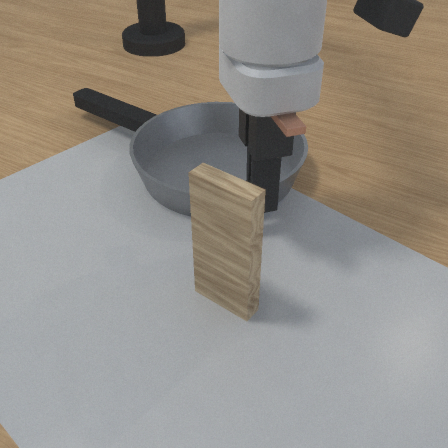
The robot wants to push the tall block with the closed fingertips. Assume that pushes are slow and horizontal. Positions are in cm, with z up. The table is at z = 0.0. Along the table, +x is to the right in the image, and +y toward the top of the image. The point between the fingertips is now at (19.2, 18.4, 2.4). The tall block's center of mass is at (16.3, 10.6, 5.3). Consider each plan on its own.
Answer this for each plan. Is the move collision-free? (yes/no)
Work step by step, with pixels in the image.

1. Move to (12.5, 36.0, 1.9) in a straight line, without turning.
Path of the gripper's tip: (261, 208) to (190, 111)
Height above the table: 2.4 cm to 1.9 cm
After 0.4 cm, a finger hits the pan at (244, 192).
Answer: no

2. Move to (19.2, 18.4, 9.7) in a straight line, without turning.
Path of the gripper's tip: (261, 208) to (265, 128)
Height above the table: 2.4 cm to 9.7 cm
Nothing is in the way.
Answer: yes

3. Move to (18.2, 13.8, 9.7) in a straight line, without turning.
Path of the gripper's tip: (261, 208) to (254, 163)
Height above the table: 2.4 cm to 9.7 cm
Nothing is in the way.
Answer: yes

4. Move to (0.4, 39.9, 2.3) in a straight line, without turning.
Path of the gripper's tip: (261, 208) to (85, 92)
Height above the table: 2.4 cm to 2.3 cm
After 0.4 cm, a finger hits the pan at (242, 193).
Answer: no

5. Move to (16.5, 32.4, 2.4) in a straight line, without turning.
Path of the gripper's tip: (261, 208) to (227, 123)
Height above the table: 2.4 cm to 2.4 cm
After 0.4 cm, a finger hits the pan at (245, 192).
Answer: no
